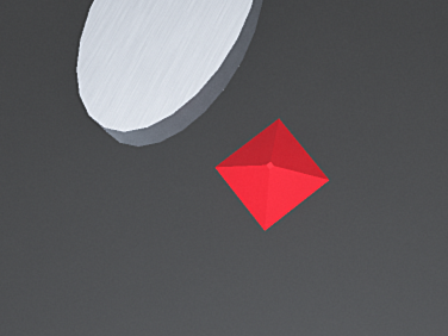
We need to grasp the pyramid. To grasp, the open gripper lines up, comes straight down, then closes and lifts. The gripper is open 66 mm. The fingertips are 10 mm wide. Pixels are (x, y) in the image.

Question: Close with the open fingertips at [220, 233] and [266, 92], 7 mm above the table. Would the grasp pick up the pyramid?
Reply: No
